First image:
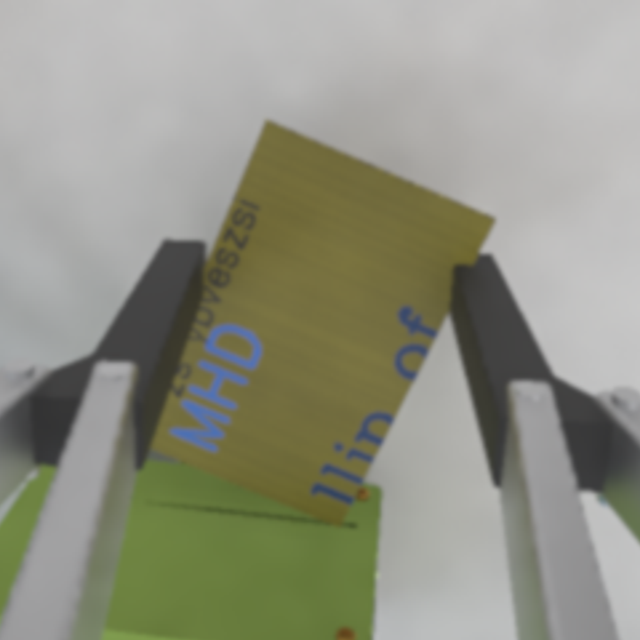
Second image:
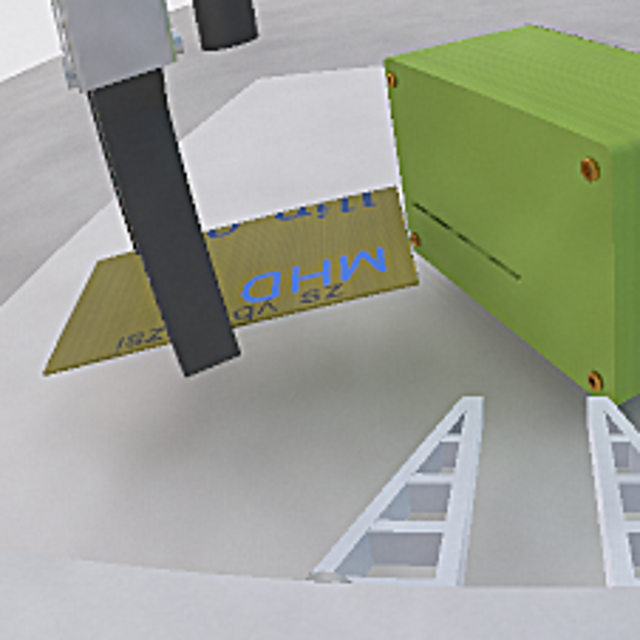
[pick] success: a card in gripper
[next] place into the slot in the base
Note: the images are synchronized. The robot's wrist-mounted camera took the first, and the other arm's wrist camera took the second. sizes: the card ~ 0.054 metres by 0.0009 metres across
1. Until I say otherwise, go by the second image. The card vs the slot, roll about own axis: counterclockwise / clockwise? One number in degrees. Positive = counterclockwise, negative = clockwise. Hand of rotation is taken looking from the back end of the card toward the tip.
2
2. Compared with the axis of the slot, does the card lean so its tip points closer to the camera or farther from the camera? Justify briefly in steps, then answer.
If it were straight, the card would be seen about 70° from end-on
It's seen about 90° from end-on
Its back end leans 90 - 70 = 20° farther from the camera, so its tip points closer to the camera
Answer: closer
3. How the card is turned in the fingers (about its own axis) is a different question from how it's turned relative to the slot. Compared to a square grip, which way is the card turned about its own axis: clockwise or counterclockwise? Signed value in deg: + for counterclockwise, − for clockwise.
-3
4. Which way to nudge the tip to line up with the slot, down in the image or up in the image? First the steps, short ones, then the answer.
Tip at (406, 228), slot at (460, 236)
Gap along the axis ≈ 14.7 mm
Pushed straight in, it lands at (460, 209)
Its miss has a component of 25.3 px up in the image
Scale that way ≈ 4.07 px/mm
Offset = 25.3 / 4.07 = 6.2 mm
Answer: down
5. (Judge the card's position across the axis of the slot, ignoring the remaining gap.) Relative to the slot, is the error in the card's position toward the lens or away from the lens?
Toward the lens
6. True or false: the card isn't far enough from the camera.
True
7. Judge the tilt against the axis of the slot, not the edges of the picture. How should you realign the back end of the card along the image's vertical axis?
Tilt it down
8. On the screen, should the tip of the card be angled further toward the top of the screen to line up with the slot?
Yes
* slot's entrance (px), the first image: (249, 513)
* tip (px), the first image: (236, 484)
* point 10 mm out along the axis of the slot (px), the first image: (250, 480)
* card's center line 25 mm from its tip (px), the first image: (275, 399)
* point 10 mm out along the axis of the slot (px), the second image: (425, 249)
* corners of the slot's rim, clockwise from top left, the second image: (412, 200), (519, 275), (519, 281), (413, 205)
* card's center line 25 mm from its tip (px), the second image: (303, 252)
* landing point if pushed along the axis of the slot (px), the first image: (235, 535)
